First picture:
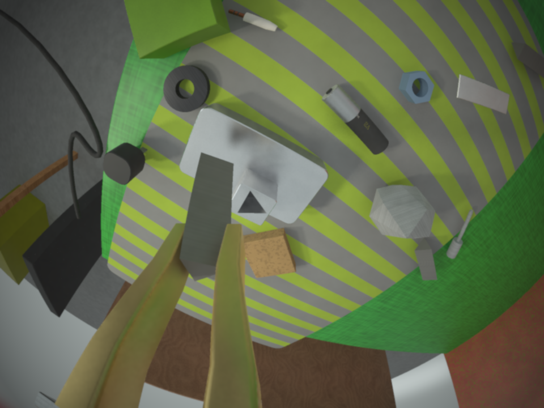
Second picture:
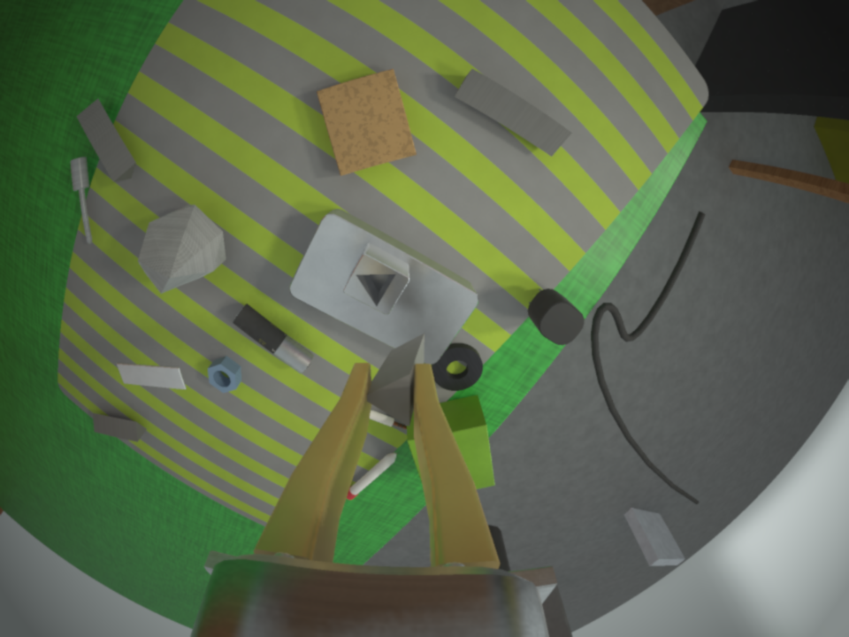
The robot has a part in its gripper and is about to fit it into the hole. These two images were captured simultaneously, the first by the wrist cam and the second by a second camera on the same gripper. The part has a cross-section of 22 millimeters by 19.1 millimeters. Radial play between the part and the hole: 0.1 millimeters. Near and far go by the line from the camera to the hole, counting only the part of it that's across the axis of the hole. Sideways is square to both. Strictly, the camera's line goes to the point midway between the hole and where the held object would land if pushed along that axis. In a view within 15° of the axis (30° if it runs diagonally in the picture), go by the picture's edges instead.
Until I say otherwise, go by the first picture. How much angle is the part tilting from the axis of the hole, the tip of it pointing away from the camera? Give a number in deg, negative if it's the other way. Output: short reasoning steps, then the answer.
If it were straight, the part would be seen about 28° from end-on
It's seen about 38° from end-on
Its tail end leans 38 - 28 = 10° away from the camera, so its tip points toward the camera
Final answer: -10

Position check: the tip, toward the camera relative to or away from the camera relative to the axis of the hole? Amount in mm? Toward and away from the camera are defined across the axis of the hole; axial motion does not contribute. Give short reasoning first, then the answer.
The first picture: tip at (214, 165), hole at (251, 205)
The second picture: tip at (413, 351), hole at (376, 285)
Let g be the gap along the axis, d the offset away from the first picture's camera, and s the offset to the right in the first picture
s ≈ -34.2 mm
In the first picture it looks -19.8 mm out along the axis: 0.55 g + 0.82 d + 0.15 s = -19.8
In the second picture it looks 33.0 mm out along the axis: 0.34 g - 0.92 d - 0.21 s = 33.0
Solving: g = 9.8 mm, d = -24.4 mm
Final answer: toward, 24.4 mm

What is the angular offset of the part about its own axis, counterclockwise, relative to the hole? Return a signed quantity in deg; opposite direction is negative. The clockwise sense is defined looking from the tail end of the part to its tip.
30

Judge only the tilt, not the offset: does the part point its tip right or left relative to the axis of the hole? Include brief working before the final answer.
Tip at (214, 165)
50 mm back along its center line: (205, 228)
If it were straight, that would be at (186, 208)
The difference has a component of 23.7 px right
At about 2.07 px/mm, that's 23.7 / 2.07 = 11.4 mm
Its tail end leans asin(11.4 / 50) = 13° that way, so its tip points left
Final answer: left
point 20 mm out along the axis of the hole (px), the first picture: (247, 222)
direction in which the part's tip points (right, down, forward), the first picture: [-0.09, -0.73, 0.68]
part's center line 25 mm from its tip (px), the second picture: (407, 363)
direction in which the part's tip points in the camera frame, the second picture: [0.07, -0.17, 0.98]
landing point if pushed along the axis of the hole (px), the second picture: (412, 343)
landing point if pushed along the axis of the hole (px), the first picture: (217, 159)

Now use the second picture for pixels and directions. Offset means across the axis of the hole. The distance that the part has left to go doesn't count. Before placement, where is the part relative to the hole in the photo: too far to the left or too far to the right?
It's too far to the right.
